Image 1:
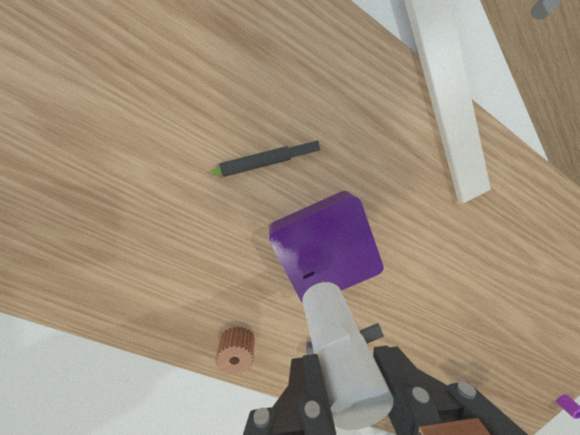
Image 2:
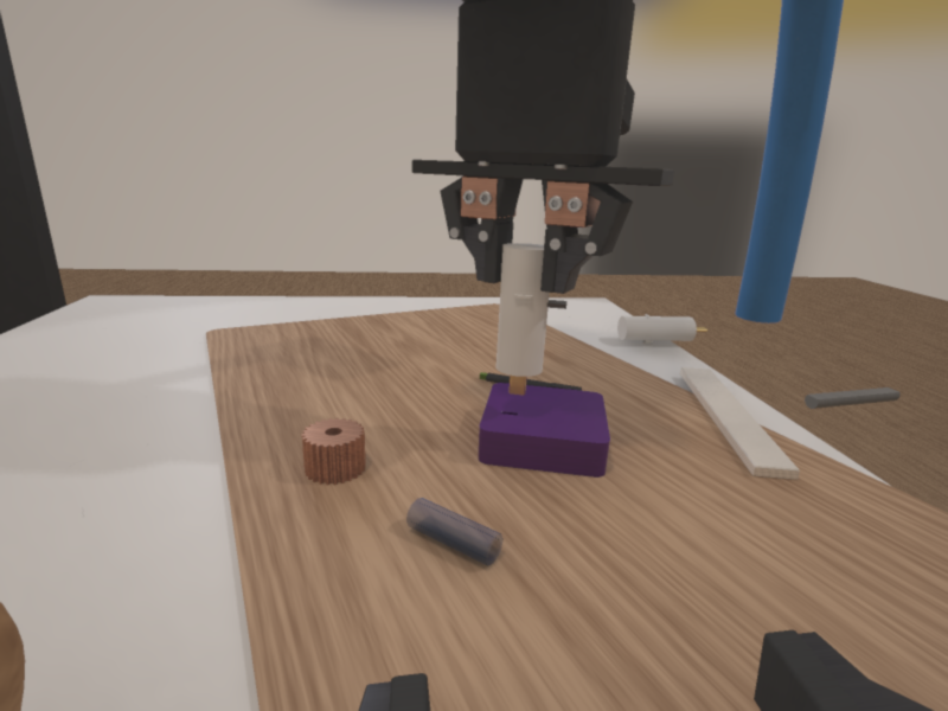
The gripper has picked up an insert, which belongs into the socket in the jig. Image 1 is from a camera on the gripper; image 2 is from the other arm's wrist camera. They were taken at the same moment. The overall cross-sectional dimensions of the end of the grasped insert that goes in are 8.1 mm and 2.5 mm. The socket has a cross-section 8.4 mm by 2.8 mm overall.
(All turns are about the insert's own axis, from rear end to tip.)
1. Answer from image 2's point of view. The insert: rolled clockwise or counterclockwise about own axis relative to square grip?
counterclockwise

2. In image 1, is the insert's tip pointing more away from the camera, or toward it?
away
